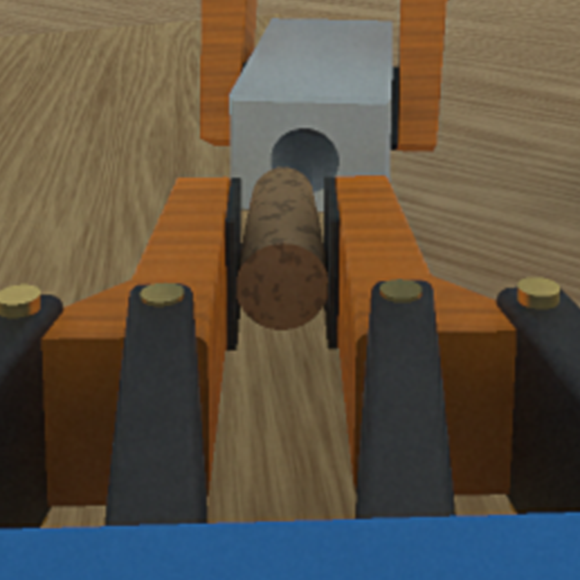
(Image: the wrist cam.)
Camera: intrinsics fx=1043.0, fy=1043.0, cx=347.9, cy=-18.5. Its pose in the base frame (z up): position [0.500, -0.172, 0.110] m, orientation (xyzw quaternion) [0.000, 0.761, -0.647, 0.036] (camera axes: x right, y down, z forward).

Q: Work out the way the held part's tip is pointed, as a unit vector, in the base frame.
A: [0.11, -0.99, 0.01]
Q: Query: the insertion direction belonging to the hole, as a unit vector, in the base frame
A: [0.00, -1.00, 0.02]
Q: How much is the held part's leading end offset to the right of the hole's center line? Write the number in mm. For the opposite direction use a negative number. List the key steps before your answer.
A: Tip at x=282, y=196, hole at x=304, y=161
Gap along the axis ≈ 20.2 mm
Pushed straight in, it lands at x=294, y=155
Its miss has a component of 11.4 px to the left
Scale that way ≈ 5.34 px/mm
Offset = 11.4 / 5.34 = 2.1 mm
Answer: -2.1
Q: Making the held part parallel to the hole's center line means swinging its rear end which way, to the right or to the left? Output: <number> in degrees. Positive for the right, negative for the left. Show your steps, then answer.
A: Tip at x=282, y=196
30 mm back along its center line: x=282, y=275
If it were straight, that would be at x=259, y=278
The difference has a component of 21.4 px to the right
At about 7.15 px/mm, that's 21.4 / 7.15 = 3.0 mm
Its rear end leans asin(3.0 / 30) = 6° that way, so its tip points to the left
Answer: -6
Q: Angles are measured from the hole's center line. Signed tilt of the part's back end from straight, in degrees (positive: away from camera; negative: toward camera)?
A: -2°
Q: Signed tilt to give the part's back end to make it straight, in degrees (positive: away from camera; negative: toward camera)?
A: +2°
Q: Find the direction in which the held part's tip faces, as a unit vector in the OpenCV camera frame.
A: [-0.06, -0.16, 0.98]
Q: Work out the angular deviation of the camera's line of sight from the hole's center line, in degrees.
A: 21
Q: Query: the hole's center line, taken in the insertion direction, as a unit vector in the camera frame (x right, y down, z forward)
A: [0.05, -0.18, 0.98]
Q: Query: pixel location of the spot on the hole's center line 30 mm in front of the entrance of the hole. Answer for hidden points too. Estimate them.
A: x=288, y=226
